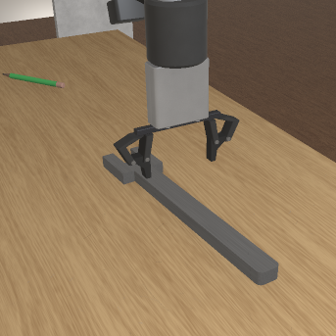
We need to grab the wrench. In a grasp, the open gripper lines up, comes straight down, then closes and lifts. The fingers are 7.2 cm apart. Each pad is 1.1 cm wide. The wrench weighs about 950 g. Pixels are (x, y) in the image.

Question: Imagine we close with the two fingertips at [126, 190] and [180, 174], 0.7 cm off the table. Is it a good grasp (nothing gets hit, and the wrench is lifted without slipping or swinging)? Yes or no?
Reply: No
